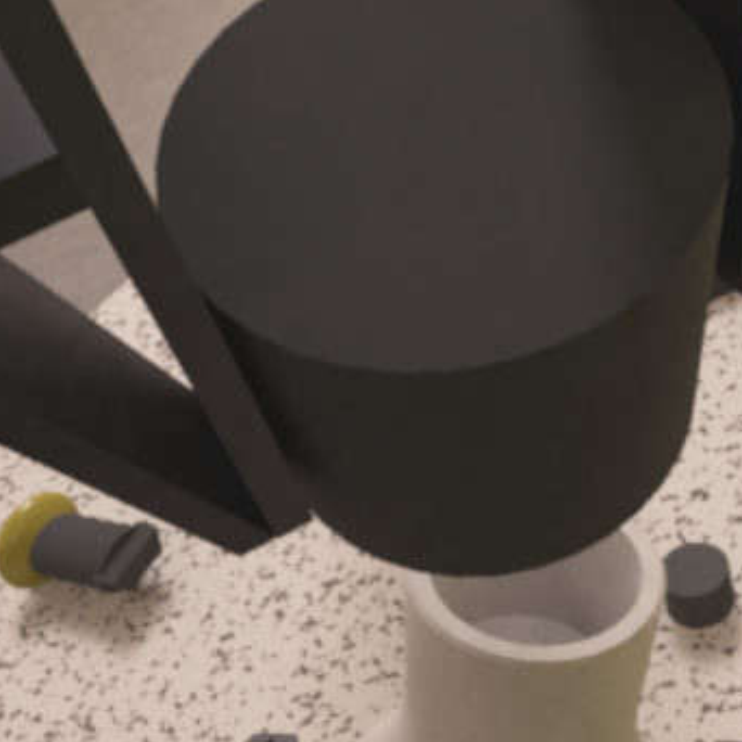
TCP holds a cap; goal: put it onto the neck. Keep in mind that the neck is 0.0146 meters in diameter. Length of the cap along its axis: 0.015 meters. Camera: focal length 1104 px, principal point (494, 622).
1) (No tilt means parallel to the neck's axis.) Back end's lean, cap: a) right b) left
b
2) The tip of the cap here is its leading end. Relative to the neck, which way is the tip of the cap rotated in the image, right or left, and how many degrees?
Right, 6 degrees
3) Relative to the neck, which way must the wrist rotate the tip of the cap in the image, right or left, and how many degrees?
Left, 6 degrees
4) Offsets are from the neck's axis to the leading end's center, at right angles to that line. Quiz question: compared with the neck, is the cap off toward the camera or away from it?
Toward it
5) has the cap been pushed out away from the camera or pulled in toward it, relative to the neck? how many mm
pulled in toward the camera, 1.3 mm
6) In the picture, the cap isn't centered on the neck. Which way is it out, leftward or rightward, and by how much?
Leftward, 3.5 mm
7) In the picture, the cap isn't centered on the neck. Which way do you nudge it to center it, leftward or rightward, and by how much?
Rightward, 3.5 mm
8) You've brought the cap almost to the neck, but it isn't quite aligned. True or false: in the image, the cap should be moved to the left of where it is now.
False
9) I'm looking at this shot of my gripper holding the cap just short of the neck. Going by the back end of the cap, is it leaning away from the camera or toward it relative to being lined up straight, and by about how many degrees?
Toward the camera, 20°
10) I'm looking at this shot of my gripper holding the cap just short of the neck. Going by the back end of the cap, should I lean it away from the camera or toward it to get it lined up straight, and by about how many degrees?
Away from the camera, 20°
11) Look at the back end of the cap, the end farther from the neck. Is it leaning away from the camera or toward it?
Toward it
